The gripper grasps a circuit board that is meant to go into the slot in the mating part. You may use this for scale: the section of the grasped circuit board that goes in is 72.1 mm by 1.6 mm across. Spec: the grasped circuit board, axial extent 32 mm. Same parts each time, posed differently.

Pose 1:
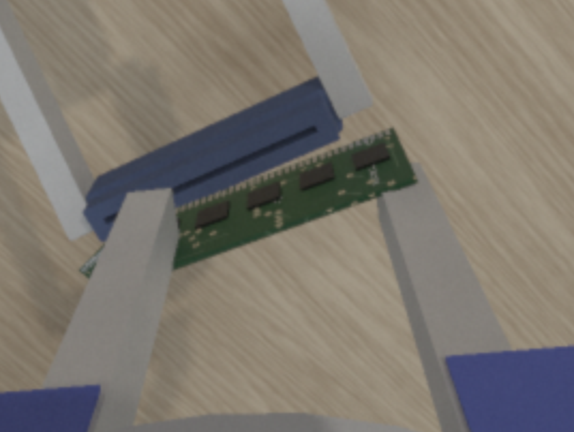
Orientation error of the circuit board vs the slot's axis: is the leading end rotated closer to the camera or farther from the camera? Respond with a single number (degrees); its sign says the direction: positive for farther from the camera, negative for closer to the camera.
+2
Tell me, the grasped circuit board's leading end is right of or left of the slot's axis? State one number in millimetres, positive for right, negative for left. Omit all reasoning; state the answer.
+16.7
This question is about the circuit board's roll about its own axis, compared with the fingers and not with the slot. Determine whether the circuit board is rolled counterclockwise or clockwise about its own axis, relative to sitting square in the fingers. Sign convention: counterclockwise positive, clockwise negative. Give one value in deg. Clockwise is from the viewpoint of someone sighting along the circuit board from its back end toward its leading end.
+15
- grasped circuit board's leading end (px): (266, 176)
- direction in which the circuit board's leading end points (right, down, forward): [0.05, -0.27, 0.96]

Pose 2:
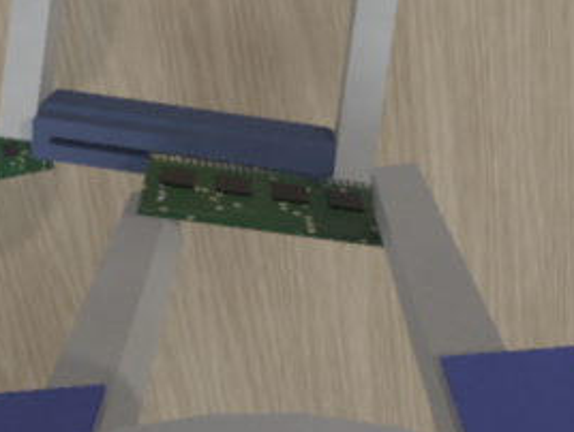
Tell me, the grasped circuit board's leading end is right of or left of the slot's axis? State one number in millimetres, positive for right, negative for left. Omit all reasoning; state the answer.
+28.5
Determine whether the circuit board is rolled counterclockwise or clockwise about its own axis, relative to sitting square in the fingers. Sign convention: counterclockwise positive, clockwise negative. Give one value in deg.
-17
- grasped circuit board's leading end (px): (283, 173)
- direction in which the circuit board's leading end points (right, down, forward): [-0.02, -0.28, 0.96]

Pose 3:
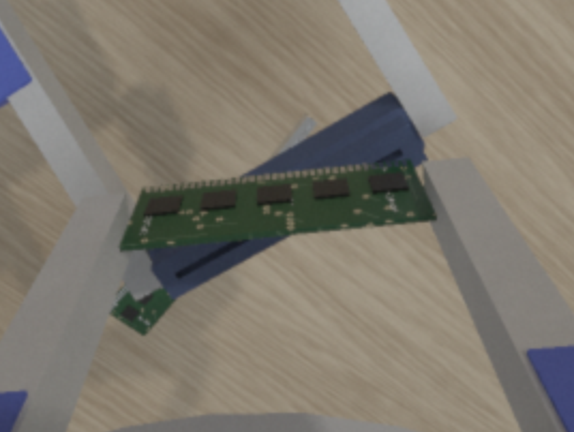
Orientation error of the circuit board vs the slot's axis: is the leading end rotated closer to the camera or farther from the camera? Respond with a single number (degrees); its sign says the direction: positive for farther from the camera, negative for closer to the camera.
+3
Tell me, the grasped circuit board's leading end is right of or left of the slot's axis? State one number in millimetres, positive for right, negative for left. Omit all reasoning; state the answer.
-1.4
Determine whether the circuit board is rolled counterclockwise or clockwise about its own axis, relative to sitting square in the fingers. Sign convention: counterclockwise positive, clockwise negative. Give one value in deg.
0
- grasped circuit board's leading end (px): (274, 175)
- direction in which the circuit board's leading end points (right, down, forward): [0.05, -0.27, 0.96]

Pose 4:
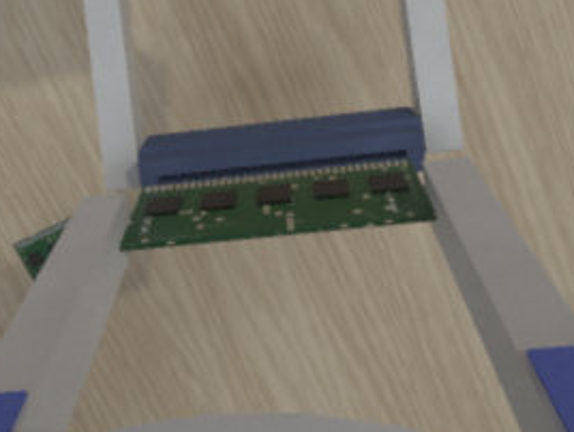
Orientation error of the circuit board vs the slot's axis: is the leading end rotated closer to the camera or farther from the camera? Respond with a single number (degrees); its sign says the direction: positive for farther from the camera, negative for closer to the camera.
-4
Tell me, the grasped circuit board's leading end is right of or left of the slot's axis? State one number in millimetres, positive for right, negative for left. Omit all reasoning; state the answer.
-1.5
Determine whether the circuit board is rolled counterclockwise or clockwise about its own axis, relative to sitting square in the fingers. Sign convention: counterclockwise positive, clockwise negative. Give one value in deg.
0
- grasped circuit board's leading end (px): (274, 175)
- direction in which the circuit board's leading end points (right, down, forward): [0.05, -0.27, 0.96]

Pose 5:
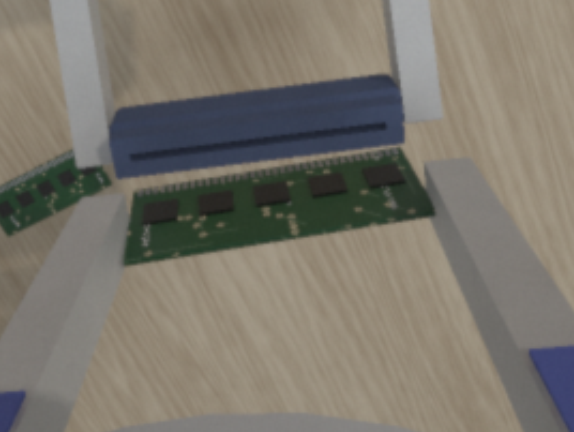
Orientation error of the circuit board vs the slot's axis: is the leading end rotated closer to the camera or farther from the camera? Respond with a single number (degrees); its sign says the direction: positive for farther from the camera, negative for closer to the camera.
-3
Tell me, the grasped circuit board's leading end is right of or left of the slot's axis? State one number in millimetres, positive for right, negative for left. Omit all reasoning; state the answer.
+2.2
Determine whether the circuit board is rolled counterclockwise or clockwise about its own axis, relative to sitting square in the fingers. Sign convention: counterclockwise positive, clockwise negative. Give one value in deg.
+1
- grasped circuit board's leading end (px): (267, 170)
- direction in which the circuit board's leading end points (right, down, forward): [-0.05, -0.36, 0.93]

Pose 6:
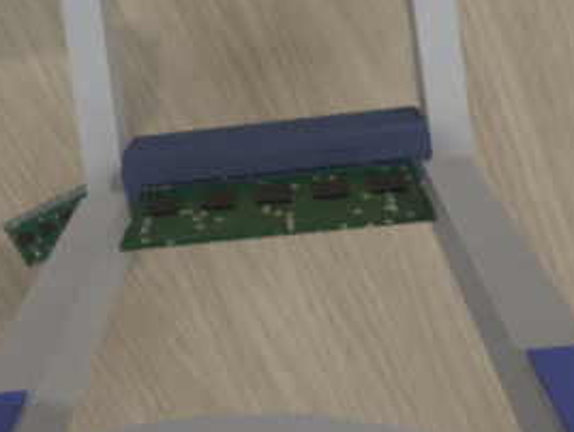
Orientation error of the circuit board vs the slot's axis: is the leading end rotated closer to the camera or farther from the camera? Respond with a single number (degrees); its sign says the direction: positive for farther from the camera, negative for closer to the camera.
0
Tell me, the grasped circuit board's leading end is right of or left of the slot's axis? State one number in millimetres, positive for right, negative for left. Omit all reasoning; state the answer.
0.0
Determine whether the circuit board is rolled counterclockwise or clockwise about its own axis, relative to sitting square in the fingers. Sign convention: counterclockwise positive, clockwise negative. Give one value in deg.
0
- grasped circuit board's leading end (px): (274, 175)
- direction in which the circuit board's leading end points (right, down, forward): [0.05, -0.27, 0.96]

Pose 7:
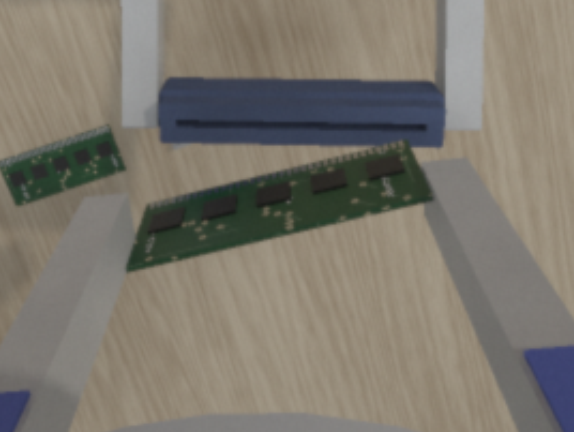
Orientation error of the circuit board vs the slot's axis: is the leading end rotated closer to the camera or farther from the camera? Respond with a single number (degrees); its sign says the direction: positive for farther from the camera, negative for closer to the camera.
-1
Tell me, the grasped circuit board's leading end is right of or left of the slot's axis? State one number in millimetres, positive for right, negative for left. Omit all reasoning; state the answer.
-7.9
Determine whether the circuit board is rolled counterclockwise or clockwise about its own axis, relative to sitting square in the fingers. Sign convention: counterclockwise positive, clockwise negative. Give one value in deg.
+9
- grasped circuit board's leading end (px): (274, 174)
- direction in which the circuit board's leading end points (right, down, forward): [0.05, -0.30, 0.95]

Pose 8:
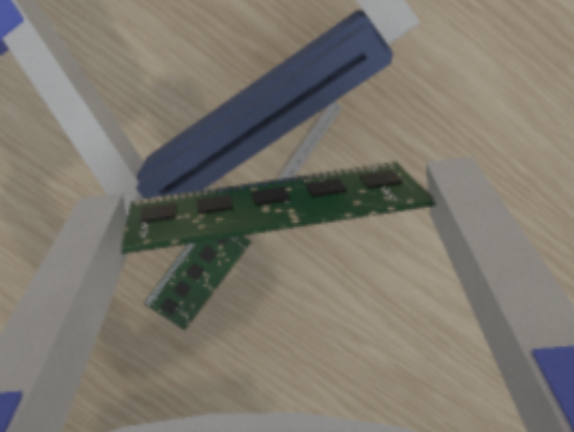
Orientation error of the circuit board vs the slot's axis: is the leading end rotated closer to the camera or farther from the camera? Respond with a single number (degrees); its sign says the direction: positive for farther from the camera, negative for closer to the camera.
+6
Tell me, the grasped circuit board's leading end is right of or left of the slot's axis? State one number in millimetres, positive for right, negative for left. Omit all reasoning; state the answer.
+3.0
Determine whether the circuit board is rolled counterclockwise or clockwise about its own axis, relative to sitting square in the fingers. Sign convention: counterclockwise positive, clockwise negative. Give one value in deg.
0
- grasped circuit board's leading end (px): (264, 183)
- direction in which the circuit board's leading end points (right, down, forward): [-0.06, -0.16, 0.99]
